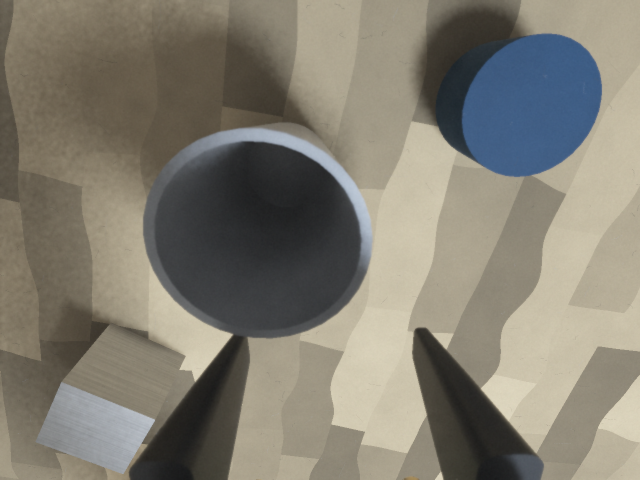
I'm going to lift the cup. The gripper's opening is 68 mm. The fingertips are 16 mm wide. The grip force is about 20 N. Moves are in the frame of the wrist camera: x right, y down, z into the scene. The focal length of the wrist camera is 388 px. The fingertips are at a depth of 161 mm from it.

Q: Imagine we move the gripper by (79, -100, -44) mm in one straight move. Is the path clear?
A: No
